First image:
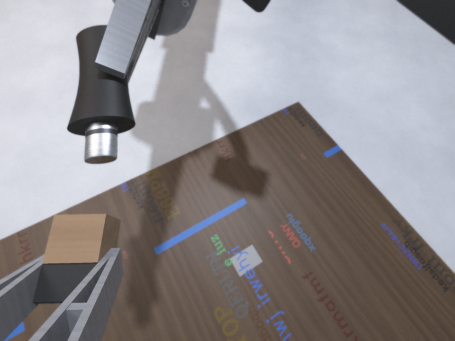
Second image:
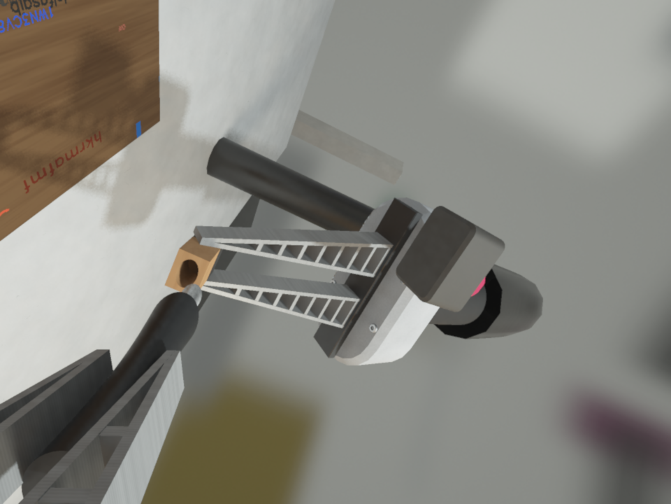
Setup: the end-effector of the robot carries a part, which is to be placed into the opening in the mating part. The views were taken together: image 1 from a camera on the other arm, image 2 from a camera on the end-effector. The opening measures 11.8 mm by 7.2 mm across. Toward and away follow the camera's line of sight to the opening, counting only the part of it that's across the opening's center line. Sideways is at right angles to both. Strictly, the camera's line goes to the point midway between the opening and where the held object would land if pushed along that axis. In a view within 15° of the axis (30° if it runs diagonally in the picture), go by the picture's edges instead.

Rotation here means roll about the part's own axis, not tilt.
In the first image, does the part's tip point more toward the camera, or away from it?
Toward

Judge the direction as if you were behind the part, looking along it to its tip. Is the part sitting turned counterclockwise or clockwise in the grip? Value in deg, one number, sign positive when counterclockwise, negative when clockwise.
-29

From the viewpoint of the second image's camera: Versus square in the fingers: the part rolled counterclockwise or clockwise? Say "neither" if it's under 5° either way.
Clockwise

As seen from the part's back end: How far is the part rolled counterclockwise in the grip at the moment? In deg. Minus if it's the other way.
-29

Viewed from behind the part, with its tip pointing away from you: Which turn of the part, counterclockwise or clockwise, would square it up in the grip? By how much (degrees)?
29° counterclockwise

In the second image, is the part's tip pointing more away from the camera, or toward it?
Away
